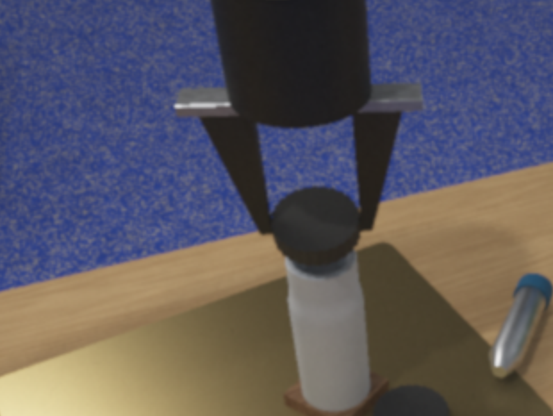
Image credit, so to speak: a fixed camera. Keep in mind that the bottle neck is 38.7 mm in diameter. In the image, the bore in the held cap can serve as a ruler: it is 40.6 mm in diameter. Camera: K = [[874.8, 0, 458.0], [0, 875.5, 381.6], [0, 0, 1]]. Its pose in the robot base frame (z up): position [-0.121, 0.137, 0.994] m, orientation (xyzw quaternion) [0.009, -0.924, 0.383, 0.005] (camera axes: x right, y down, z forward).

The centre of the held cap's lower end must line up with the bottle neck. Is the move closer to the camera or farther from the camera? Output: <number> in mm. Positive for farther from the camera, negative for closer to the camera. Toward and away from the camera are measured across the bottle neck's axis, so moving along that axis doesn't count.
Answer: 0.8
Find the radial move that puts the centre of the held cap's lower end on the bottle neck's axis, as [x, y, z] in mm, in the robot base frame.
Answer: [-0.1, -0.8, 0.0]
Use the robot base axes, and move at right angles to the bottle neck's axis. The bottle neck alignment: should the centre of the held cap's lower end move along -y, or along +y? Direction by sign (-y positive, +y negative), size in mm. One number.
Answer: 0.8
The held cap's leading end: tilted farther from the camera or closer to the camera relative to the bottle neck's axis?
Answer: Farther
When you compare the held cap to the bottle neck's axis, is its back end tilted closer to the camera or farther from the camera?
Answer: Closer
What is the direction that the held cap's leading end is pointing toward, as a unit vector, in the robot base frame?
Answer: [0.01, -0.21, -0.98]
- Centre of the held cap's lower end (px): [317, 232]
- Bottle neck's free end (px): [320, 256]
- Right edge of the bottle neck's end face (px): [354, 253]
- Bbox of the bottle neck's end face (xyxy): [286, 236, 355, 278]
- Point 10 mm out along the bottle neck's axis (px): [319, 241]
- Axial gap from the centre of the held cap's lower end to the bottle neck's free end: 16.5 mm
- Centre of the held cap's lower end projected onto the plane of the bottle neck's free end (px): [320, 257]
